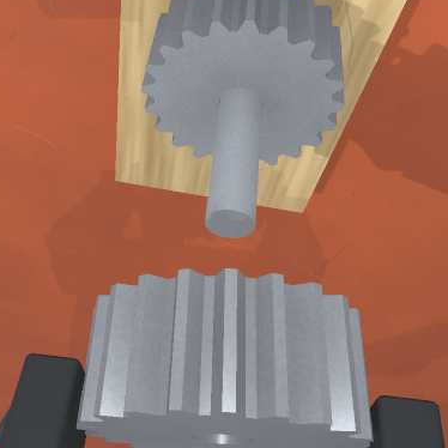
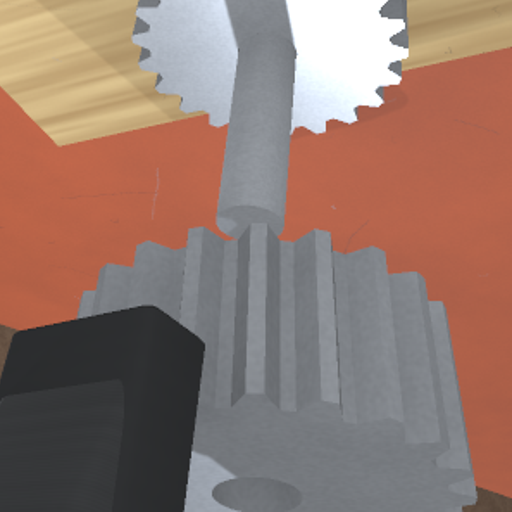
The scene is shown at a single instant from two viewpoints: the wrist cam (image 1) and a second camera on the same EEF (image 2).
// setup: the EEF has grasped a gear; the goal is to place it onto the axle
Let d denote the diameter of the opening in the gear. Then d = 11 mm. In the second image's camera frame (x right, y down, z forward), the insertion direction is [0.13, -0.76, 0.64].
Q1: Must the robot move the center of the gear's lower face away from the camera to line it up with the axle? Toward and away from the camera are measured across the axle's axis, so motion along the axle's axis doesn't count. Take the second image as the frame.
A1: Yes
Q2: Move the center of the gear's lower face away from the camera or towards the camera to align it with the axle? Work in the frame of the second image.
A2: Away
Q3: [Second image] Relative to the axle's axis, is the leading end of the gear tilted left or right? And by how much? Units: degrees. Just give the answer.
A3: 3° left
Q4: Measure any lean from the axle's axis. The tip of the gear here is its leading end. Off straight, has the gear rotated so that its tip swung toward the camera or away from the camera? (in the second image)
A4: Away from the camera
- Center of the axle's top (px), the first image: (229, 224)
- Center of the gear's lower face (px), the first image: (224, 319)
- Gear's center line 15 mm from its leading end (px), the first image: (222, 401)
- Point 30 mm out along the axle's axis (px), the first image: (217, 363)
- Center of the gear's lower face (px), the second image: (260, 337)
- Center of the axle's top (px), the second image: (249, 224)
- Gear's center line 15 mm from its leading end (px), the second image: (258, 444)
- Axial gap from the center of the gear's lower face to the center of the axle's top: 20 mm
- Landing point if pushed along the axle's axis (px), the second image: (270, 216)
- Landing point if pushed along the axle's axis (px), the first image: (231, 235)
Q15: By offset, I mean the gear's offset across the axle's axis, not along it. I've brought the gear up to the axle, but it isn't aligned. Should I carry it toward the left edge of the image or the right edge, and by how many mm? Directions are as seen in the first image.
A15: The left edge, 1 mm
